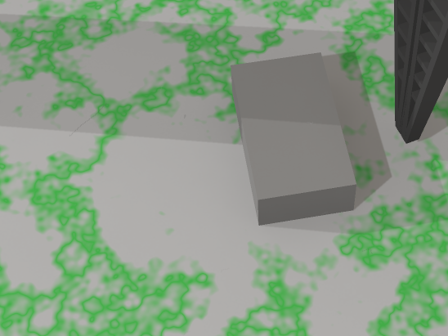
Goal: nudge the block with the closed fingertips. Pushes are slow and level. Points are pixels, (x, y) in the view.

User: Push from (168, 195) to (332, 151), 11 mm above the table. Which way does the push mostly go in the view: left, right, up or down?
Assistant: right

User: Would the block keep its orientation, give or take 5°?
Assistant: No
